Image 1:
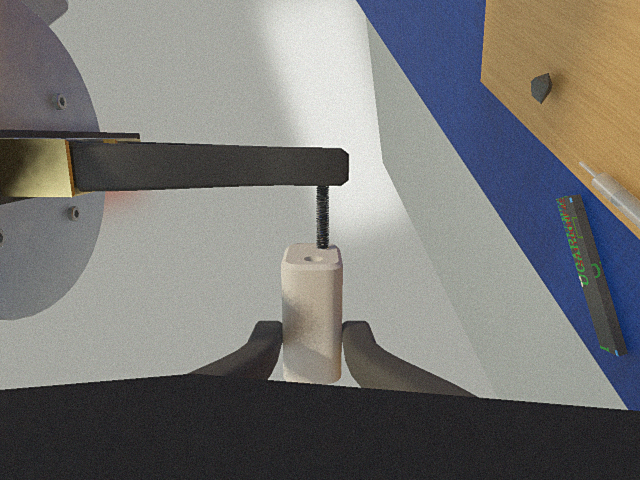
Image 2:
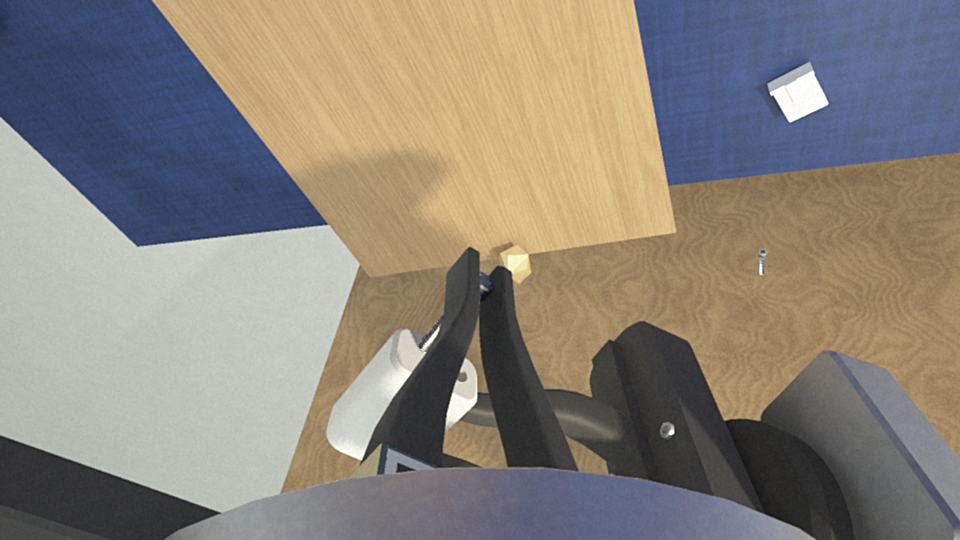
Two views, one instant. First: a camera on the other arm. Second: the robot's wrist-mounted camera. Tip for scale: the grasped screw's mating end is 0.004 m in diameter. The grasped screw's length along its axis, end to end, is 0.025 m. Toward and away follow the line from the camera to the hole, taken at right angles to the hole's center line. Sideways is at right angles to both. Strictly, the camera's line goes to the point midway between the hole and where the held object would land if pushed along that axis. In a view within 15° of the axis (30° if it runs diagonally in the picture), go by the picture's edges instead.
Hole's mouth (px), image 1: (313, 258)
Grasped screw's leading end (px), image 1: (322, 248)
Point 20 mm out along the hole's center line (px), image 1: (313, 182)
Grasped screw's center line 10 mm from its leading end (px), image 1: (322, 213)
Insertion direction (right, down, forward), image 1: [0.00, 0.97, 0.24]
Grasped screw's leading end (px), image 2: (424, 347)
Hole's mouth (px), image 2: (458, 373)
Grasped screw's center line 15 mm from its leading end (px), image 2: (458, 308)
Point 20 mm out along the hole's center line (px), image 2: (507, 322)
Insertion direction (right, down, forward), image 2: [-0.58, 0.67, 0.47]
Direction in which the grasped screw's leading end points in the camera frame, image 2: [-0.58, 0.67, 0.47]
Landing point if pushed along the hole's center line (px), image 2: (423, 348)
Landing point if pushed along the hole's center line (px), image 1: (322, 248)
